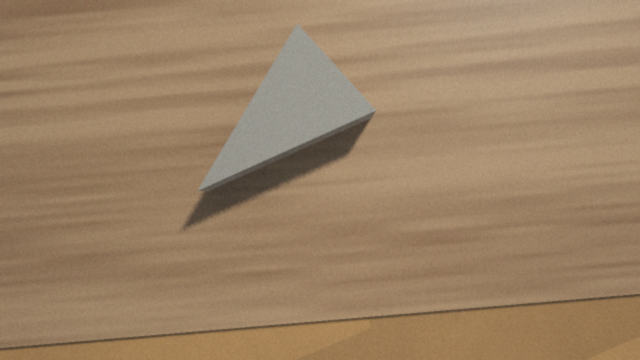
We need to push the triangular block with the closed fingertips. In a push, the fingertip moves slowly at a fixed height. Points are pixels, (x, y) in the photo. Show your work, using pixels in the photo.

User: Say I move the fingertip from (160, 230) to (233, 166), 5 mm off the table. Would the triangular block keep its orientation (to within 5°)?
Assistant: Center of mass: (291, 111)
The line of the push goes through the center of mass.
That leaves almost no lever to turn it.
Answer: Yes.
